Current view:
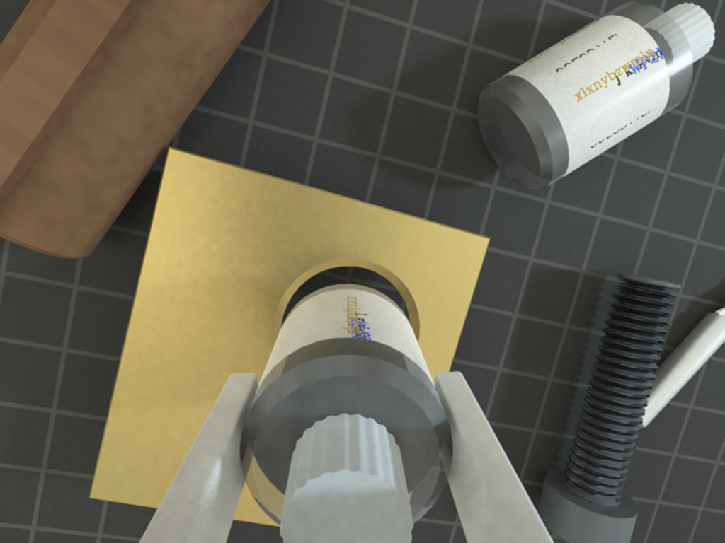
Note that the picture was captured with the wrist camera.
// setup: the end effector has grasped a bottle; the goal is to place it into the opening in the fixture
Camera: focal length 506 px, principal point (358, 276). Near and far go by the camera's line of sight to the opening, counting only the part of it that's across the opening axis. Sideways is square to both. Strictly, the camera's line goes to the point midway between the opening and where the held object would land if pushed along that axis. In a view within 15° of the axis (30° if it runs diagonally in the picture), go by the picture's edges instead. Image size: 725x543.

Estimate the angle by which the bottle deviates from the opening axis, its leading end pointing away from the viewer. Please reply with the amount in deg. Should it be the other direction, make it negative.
0
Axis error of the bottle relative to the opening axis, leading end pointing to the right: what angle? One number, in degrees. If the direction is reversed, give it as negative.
8
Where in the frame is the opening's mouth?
(347, 331)
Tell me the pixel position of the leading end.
(346, 346)
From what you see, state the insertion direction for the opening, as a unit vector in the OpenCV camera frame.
[-0.15, -0.16, 0.98]
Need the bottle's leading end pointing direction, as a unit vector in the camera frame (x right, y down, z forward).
[-0.02, -0.22, 0.97]
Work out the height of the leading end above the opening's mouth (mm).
12.9 mm
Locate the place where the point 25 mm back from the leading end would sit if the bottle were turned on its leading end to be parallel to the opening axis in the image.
(366, 392)
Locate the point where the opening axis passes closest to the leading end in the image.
(355, 348)
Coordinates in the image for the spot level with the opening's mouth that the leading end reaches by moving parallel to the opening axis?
(339, 330)
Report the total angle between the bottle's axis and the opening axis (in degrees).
8 degrees
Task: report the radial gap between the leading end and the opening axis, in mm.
2.0 mm
